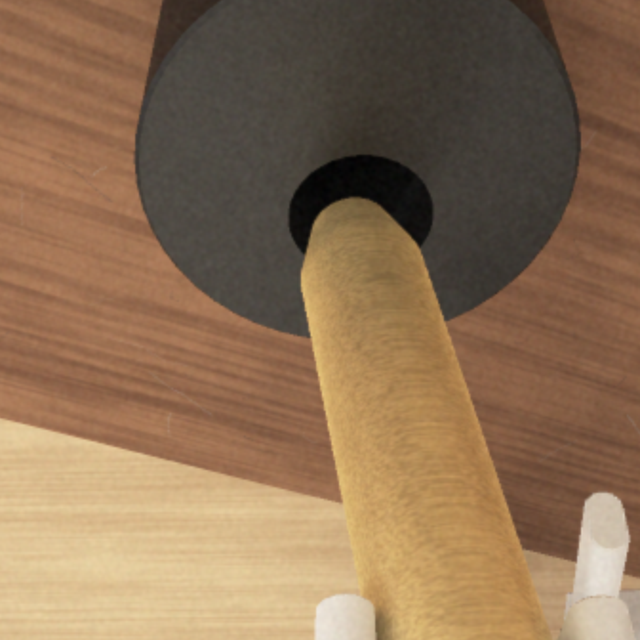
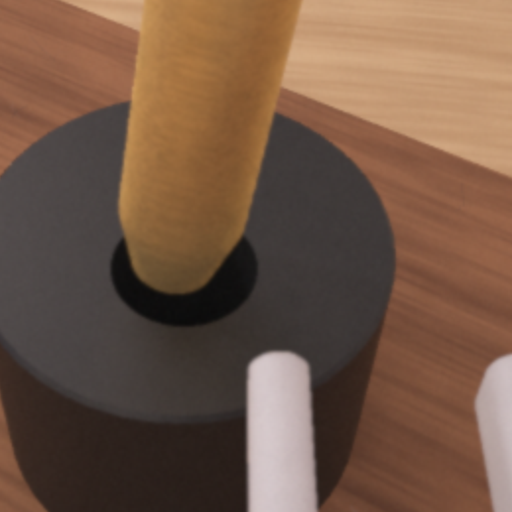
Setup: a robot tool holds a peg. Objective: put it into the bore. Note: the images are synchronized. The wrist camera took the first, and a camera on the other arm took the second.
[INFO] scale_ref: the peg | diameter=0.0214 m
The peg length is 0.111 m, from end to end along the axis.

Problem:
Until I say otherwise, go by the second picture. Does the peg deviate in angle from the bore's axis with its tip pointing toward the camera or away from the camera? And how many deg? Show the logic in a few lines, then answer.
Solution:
If it were straight, the peg would be seen about 39° from end-on
It's seen about 41° from end-on
Its tail end leans 41 - 39 = 2° away from the camera, so its tip points toward the camera
Answer: toward, 2°

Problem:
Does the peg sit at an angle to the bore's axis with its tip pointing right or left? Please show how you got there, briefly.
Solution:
Tip at (173, 261)
50 mm back along its center line: (216, 32)
If it were straight, that would be at (171, 36)
The difference has a component of 45.0 px right
At about 7.1 px/mm, that's 45.0 / 7.1 = 6.3 mm
Its tail end leans asin(6.3 / 50) = 7° that way, so its tip points left
Answer: left
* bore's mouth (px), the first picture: (360, 218)
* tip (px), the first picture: (351, 232)
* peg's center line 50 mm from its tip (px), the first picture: (402, 427)
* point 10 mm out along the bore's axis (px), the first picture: (362, 253)
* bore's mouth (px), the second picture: (184, 266)
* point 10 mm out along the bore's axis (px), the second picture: (184, 229)
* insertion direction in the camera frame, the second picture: [-0.03, 0.68, 0.74]
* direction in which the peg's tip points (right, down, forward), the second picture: [-0.15, 0.69, 0.70]
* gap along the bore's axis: 2.6 mm
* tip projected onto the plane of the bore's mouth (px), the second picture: (173, 270)
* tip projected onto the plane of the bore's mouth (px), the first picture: (350, 223)

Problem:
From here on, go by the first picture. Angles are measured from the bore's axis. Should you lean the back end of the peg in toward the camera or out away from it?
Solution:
away

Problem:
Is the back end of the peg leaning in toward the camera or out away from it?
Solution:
toward
